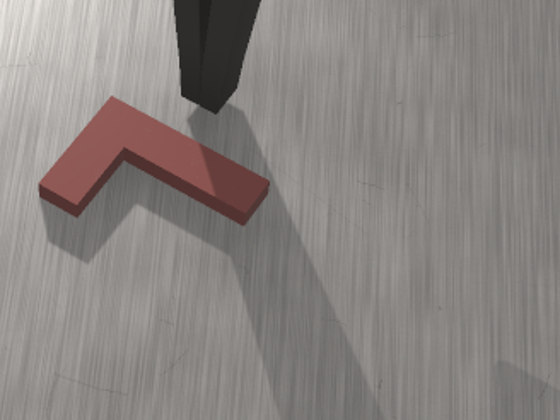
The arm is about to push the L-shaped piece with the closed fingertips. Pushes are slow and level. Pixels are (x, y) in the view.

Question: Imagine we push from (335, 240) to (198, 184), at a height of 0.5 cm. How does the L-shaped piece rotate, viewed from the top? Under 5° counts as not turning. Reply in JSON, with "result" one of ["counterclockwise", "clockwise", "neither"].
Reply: {"result": "neither"}
